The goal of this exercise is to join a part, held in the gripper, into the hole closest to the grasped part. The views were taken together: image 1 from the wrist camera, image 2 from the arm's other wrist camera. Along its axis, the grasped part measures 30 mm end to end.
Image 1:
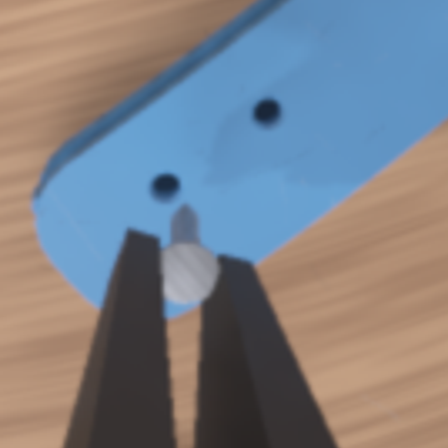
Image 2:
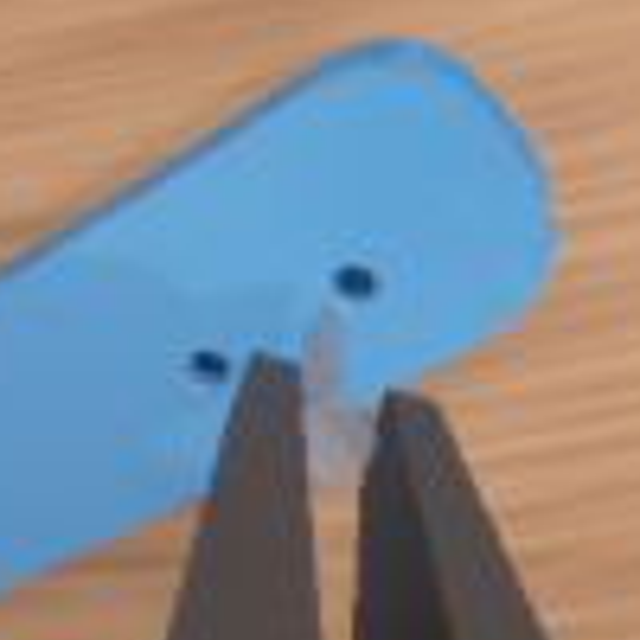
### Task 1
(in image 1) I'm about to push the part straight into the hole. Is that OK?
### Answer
No. Swing the part's rear end 5.9° right and 3.9° farther from the camera, pivoting on its tip. Move the part 0.0024 m left and 0.0015 m closer to the camera. Then guide it straight in.
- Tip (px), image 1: [185, 204]
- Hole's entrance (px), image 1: [166, 187]
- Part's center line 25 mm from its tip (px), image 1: [185, 261]
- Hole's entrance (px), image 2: [353, 287]
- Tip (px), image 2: [325, 303]
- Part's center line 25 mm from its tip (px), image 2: [324, 418]
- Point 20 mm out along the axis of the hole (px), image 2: [335, 366]
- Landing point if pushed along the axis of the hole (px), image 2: [331, 280]
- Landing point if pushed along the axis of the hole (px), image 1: [181, 191]
